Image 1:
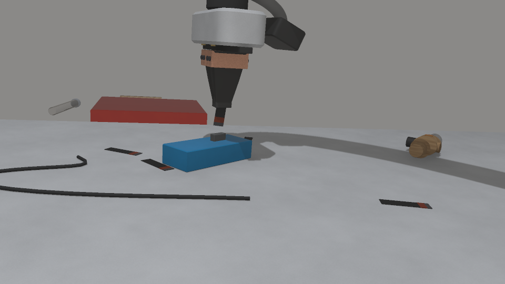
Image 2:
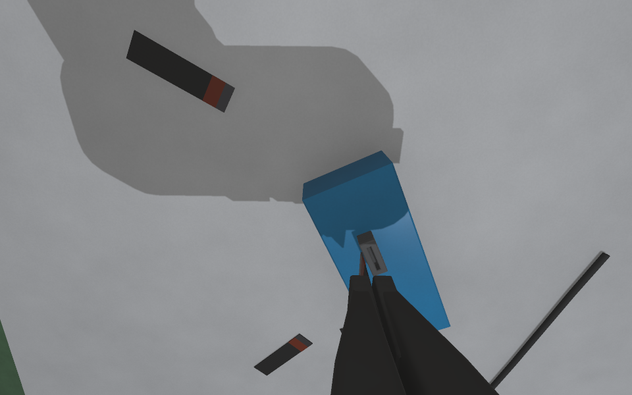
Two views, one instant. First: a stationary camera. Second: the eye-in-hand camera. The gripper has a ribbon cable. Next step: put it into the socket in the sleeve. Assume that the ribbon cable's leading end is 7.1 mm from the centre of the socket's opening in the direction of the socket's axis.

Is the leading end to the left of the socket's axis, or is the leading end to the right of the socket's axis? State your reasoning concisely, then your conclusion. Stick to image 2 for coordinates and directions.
Leading end at [360, 265], socket at [373, 259]
Gap along the axis ≈ 7.1 mm
Pushed straight in, it lands at [357, 255]
Its miss has a component of 14.4 px to the left
Scale that way ≈ 2.41 px/mm
Offset = 14.4 / 2.41 = 6.0 mm
Answer: Left
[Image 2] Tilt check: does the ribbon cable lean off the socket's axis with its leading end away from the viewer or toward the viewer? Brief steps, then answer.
Leading end at [360, 265]
10 mm back along its center line: [364, 279]
If it were straight, that would be at [364, 282]
The difference has a component of 2.9 px toward the viewer
At about 2.21 px/mm, that's 2.9 / 2.21 = 1.3 mm
Its rear end leans asin(1.3 / 10) = 7° that way, so its leading end points away from the viewer
Answer: Away
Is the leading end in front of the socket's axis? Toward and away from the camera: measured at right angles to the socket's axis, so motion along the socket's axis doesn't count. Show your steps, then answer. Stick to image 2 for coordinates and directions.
Image 2: leading end at [360, 265], socket at [373, 259]
Image 1: leading end at [218, 125], socket at [218, 133]
Let g be the gap along the axis, d the offset away from image 2's camera, and s the offset to the right in image 2
s ≈ -6.0 mm
In image 2 it looks 0.9 mm out along the axis: 0.61 g + 0.79 d + 0.03 s = 0.9
In image 1 it looks 8.4 mm out along the axis: 0.98 g - 0.13 d - 0.16 s = 8.4
Solving: g = 7.1 mm, d = -4.1 mm
Answer: Yes
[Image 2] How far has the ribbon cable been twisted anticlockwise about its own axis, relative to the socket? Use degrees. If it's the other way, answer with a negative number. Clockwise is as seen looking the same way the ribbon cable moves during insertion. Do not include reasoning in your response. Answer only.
-25
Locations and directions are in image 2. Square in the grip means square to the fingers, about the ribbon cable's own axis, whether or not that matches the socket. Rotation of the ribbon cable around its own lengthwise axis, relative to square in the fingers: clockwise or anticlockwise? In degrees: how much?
0°
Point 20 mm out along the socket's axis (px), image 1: [219, 115]
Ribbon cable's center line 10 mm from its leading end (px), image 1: [219, 117]
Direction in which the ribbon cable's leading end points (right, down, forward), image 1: [-0.18, 0.98, 0.13]
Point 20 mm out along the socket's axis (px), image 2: [385, 292]
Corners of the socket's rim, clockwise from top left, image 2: [367, 248], [370, 246], [380, 269], [377, 270]
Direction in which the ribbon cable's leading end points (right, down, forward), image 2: [0.04, -0.27, 0.96]
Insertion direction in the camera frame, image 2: [0.01, -0.39, 0.92]
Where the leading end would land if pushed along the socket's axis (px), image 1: [217, 132]
